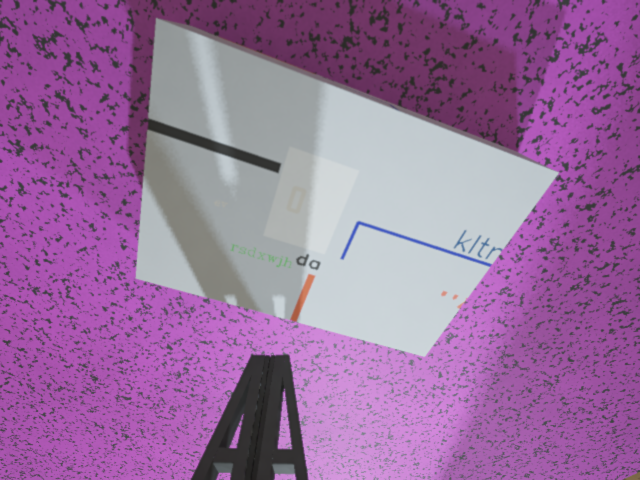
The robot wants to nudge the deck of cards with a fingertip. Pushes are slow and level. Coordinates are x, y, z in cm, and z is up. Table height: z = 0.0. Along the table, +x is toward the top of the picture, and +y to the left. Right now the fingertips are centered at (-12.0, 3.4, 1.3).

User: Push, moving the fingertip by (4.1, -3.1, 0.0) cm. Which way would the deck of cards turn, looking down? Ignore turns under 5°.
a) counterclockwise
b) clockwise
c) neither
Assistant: a

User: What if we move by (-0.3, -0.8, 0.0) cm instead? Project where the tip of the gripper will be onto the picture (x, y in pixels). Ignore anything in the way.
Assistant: (296, 366)

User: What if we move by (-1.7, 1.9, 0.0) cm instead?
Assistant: (222, 391)

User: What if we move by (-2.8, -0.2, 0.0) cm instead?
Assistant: (282, 410)
